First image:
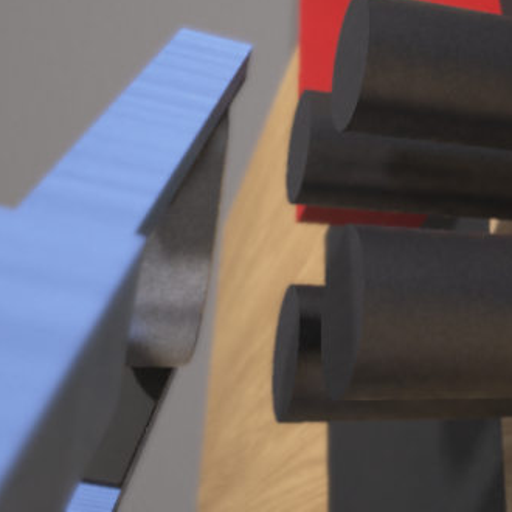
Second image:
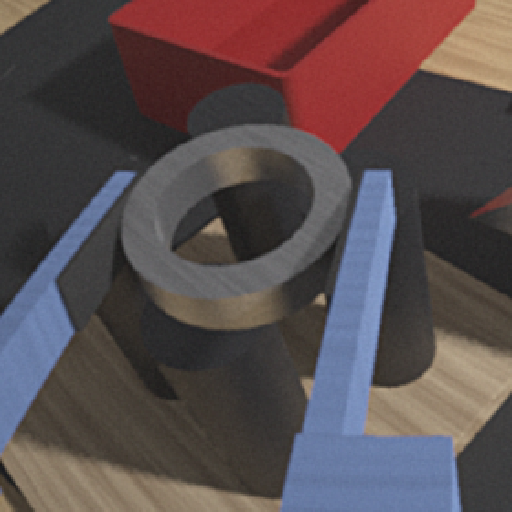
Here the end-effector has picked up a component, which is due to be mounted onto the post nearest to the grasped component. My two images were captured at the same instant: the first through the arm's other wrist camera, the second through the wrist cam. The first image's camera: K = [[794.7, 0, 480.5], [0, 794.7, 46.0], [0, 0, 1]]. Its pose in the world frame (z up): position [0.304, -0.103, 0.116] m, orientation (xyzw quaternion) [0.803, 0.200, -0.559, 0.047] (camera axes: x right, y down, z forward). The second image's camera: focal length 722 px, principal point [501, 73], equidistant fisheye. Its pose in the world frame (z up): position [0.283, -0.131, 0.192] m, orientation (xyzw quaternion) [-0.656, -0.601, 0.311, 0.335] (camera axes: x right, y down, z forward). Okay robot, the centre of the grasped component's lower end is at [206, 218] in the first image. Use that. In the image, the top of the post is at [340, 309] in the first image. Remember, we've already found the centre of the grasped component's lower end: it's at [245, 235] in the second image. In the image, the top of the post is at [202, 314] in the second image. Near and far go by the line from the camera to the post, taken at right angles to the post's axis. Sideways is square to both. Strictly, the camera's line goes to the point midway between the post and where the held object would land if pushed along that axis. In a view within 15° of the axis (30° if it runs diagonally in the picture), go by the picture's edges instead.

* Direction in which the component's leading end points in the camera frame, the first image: [0.92, 0.15, 0.37]
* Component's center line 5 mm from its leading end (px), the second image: [237, 214]
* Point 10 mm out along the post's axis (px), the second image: [186, 281]
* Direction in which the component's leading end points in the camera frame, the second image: [0.01, 0.81, 0.58]
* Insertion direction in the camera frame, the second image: [0.01, 0.81, 0.58]
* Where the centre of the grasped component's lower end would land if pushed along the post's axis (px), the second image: [275, 314]
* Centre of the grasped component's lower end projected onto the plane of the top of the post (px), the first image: [361, 228]
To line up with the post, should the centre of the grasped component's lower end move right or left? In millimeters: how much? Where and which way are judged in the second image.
Left, 13 mm
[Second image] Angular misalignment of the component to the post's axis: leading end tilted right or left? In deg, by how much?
0 degrees
